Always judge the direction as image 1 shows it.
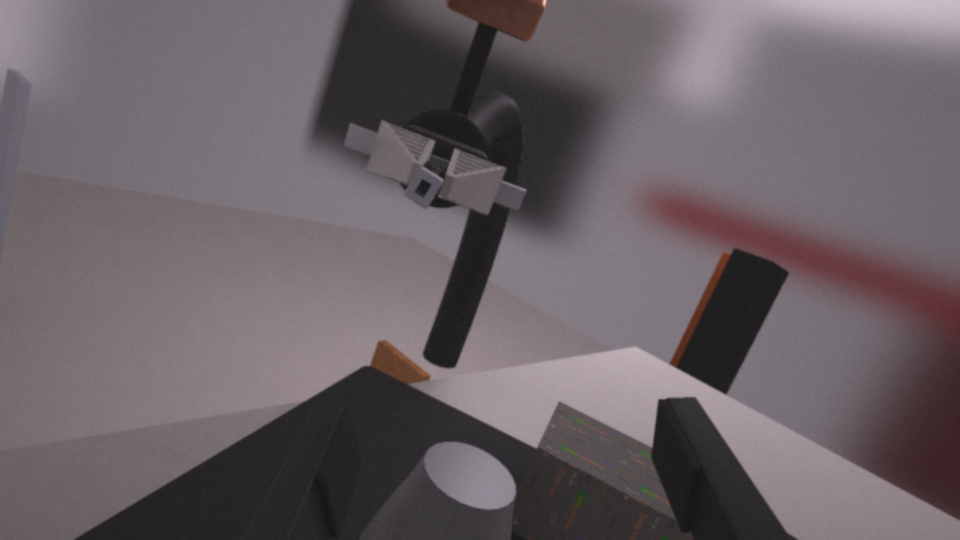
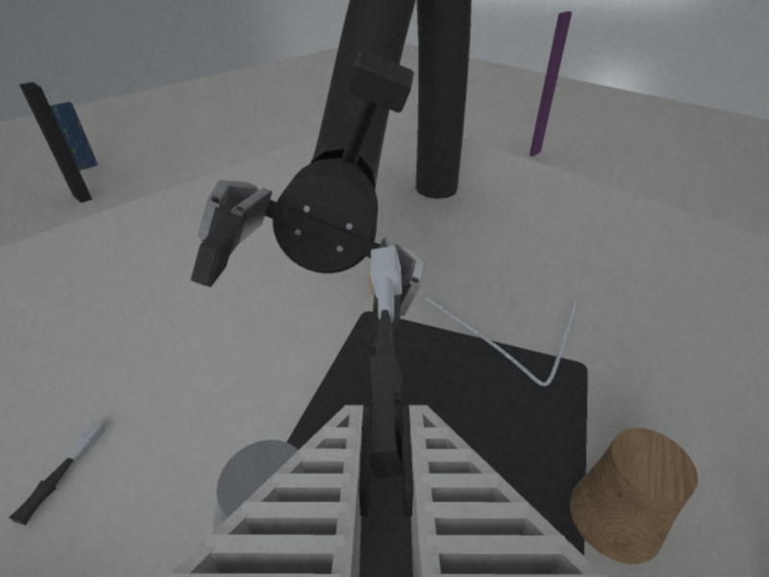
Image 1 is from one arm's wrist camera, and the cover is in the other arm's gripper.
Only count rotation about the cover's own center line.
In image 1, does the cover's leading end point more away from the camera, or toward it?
toward

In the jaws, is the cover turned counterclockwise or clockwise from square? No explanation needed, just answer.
clockwise
